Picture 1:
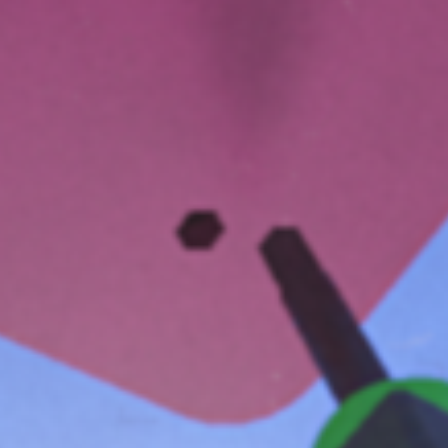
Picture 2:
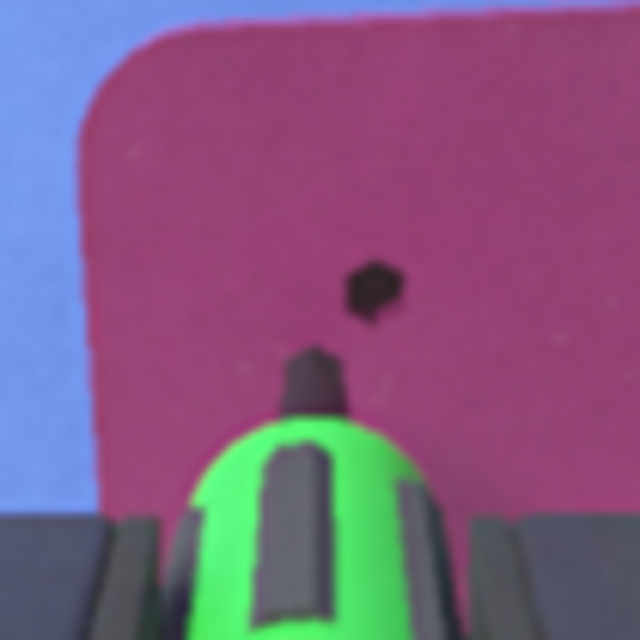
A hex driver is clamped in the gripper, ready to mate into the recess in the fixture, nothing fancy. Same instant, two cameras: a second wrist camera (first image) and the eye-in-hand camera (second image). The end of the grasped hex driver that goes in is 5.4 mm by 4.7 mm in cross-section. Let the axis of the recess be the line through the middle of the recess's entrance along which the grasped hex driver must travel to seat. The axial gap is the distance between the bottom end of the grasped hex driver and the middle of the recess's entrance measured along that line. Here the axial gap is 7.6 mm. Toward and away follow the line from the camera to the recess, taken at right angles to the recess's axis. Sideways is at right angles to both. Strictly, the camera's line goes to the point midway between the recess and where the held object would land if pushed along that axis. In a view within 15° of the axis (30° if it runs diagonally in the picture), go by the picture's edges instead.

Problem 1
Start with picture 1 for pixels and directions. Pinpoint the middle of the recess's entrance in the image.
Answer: [200, 230]

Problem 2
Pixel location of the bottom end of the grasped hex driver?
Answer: [281, 245]

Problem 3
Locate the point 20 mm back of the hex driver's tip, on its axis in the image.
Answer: [333, 338]

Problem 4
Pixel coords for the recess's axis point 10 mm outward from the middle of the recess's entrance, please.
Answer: [217, 274]

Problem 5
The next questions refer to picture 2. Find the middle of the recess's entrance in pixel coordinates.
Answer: [375, 292]

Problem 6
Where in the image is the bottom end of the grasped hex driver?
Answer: [314, 376]

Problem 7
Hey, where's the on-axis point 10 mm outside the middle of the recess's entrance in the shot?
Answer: [378, 316]

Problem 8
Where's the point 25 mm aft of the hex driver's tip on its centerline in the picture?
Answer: [314, 469]

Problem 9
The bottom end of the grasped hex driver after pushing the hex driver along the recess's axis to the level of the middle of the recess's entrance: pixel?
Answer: [314, 356]

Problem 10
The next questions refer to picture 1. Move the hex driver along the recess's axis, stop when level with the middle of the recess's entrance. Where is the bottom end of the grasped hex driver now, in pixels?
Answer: [265, 212]

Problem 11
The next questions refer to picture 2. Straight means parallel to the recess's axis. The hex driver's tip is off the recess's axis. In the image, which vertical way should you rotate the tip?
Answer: Down

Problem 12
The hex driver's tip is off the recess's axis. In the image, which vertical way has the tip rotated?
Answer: Up

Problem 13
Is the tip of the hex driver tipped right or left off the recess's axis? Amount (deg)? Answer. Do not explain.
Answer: 0°

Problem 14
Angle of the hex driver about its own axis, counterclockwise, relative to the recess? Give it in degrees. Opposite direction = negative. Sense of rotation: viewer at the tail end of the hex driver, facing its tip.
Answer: -3

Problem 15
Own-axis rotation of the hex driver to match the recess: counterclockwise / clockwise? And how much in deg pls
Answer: 3° counterclockwise

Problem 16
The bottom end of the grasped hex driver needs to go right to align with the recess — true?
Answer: Yes

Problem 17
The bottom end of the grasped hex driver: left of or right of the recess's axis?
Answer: Left

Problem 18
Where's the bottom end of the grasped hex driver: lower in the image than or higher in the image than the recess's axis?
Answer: Lower

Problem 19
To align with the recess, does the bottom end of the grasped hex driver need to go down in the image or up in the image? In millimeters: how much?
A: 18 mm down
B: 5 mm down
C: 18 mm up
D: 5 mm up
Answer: D
